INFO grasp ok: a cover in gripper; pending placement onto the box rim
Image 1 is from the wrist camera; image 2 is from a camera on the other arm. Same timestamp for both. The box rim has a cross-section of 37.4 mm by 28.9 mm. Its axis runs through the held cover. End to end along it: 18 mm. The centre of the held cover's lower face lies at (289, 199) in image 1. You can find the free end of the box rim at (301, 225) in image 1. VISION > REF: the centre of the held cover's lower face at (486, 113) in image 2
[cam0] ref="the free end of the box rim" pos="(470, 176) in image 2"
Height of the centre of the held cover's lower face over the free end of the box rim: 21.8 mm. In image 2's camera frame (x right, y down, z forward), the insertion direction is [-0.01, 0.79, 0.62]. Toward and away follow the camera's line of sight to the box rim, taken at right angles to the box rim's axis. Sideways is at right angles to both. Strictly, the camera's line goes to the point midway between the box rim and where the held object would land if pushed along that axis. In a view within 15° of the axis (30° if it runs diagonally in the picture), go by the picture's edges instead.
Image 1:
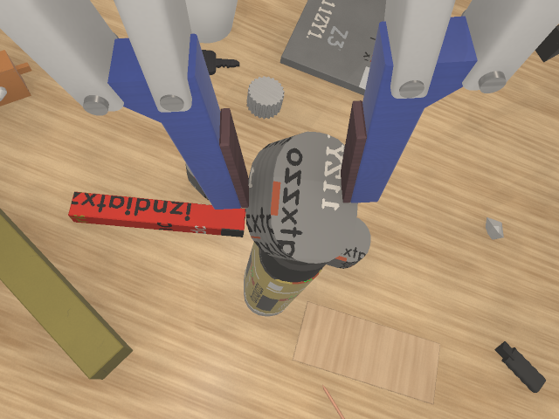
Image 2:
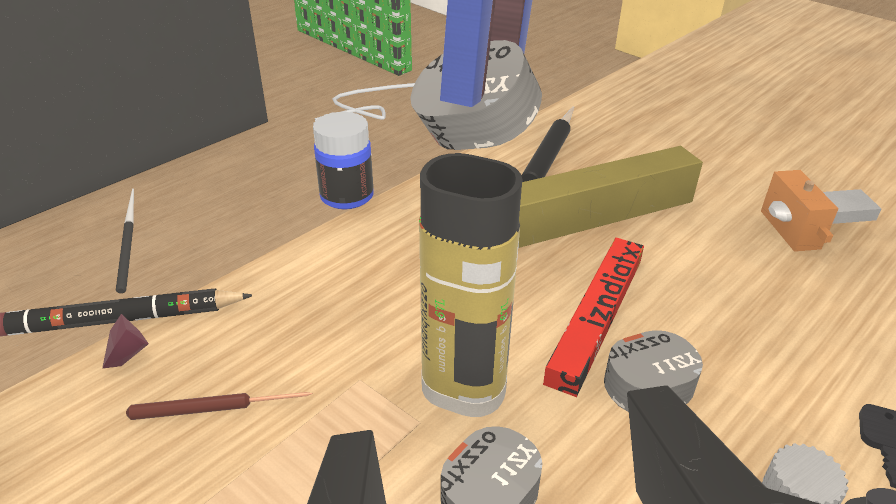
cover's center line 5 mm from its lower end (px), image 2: (480, 103)
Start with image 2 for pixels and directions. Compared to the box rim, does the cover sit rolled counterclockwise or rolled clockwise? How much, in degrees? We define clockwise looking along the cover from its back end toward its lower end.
0.0°
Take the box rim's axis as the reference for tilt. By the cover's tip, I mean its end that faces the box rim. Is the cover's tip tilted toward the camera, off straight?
No.
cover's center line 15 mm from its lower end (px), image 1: (313, 197)
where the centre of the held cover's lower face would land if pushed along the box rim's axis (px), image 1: (280, 221)
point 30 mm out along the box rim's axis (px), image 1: (318, 195)
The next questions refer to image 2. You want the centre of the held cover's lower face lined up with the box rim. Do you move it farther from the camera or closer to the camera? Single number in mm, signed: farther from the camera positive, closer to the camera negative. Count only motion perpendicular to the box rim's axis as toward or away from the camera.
-7.4
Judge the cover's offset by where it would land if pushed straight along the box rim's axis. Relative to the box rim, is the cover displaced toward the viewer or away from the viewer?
Away from the viewer
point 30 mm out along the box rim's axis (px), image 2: (473, 101)
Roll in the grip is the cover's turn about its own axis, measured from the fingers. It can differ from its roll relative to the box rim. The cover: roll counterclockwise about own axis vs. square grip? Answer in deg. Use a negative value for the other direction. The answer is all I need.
-8.9
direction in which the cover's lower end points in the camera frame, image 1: [-0.50, 0.01, 0.86]
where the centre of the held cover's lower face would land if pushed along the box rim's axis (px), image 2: (483, 165)
